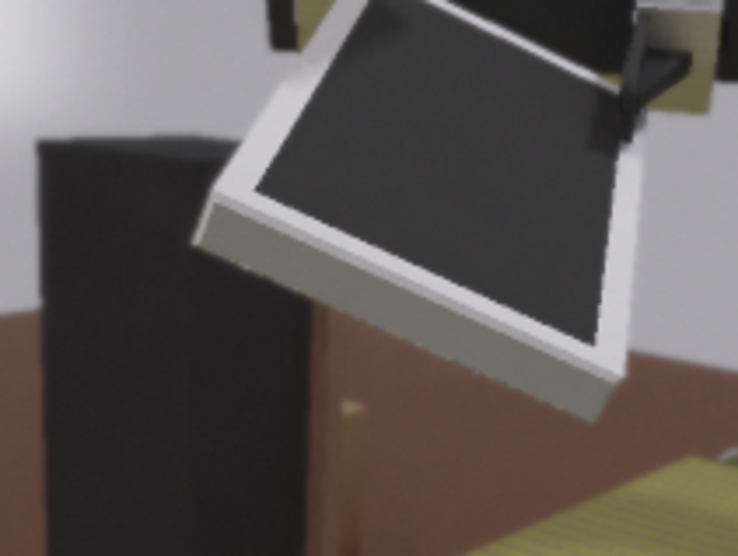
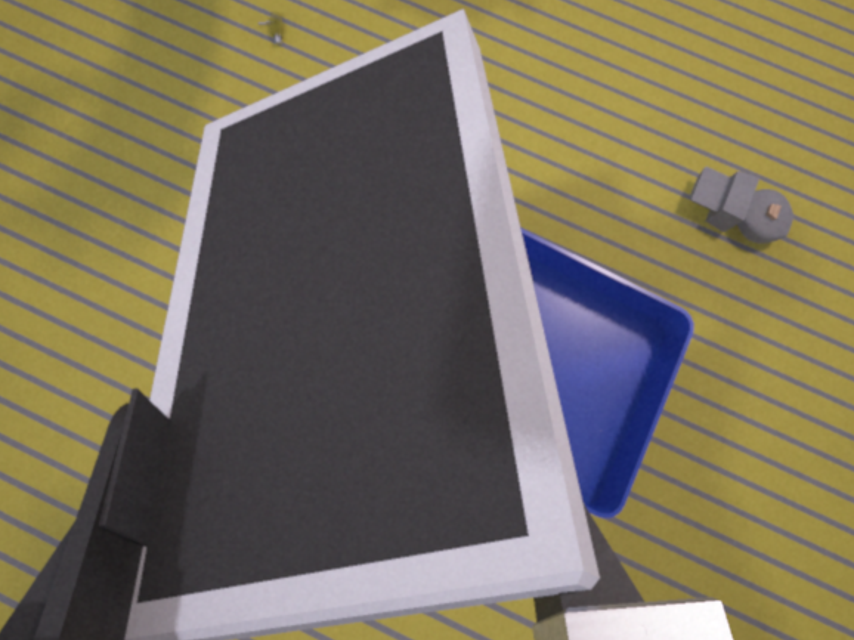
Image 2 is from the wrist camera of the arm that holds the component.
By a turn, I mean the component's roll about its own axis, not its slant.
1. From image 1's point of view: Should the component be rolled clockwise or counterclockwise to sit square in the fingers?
counterclockwise

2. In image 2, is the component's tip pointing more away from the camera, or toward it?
away
